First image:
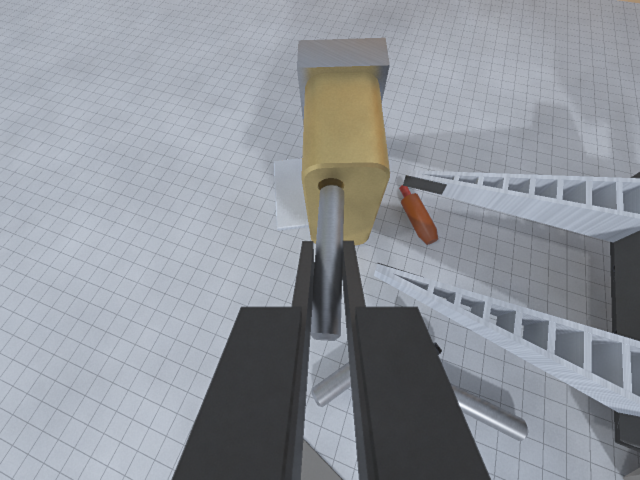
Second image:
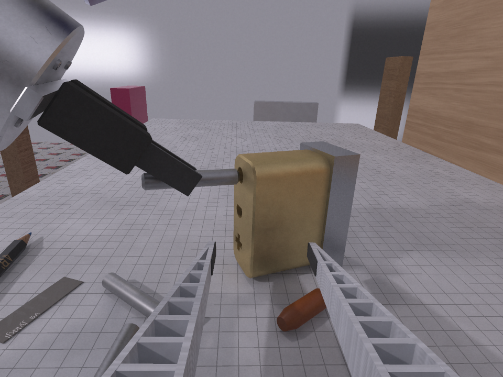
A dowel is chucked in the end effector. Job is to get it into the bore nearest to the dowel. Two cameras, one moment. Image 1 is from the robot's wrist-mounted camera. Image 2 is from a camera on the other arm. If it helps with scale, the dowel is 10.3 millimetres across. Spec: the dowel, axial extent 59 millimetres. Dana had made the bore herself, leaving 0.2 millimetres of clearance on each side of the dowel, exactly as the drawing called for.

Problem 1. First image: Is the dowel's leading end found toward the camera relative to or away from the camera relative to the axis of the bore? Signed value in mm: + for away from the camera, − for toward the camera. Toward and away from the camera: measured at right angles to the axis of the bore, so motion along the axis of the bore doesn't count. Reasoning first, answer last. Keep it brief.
The first image: tip at (332, 190), bore at (330, 186)
The second image: tip at (237, 176), bore at (240, 175)
Let g be the gap along the axis, d the offset away from the first image's camera, and s the offset to the right in the first image
s ≈ 0.6 mm
In the first image it looks 1.6 mm out along the axis: 0.82 g + 0.57 d = 1.6
In the second image it looks 0.5 mm across the axis (down is positive): 0.95 d + 0.31 s = 0.5
Solving: g = 1.7 mm, d = 0.3 mm
Answer: +0.3
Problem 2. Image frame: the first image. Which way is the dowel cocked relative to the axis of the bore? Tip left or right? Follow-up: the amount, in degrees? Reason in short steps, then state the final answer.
Tip at (332, 190)
50 mm back along its center line: (326, 312)
If it were straight, that would be at (334, 313)
The difference has a component of 8.2 px left
At about 2.94 px/mm, that's 8.2 / 2.94 = 2.8 mm
Its tail end leans asin(2.8 / 50) = 3° that way, so its tip points right
Answer: right, 3°
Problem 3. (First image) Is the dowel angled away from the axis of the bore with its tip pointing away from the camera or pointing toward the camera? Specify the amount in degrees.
away, 1°
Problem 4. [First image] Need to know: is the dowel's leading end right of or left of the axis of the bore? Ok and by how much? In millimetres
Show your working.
Tip at (332, 190), bore at (330, 186)
Gap along the axis ≈ 1.6 mm
Pushed straight in, it lands at (332, 186)
Its miss has a component of 1.4 px right
Scale that way ≈ 2.39 px/mm
Offset = 1.4 / 2.39 = 0.6 mm
Answer: right, 0.6 mm
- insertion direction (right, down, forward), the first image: [0.00, -0.92, 0.39]
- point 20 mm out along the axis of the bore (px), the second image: (209, 178)
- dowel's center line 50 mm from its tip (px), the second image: (157, 180)
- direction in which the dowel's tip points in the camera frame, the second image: [0.95, -0.07, 0.32]
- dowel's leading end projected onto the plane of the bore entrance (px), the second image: (240, 176)
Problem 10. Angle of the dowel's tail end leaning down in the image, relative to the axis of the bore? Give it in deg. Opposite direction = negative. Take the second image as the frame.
-2
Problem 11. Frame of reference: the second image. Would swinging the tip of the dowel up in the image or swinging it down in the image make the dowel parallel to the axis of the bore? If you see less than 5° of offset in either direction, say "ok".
ok
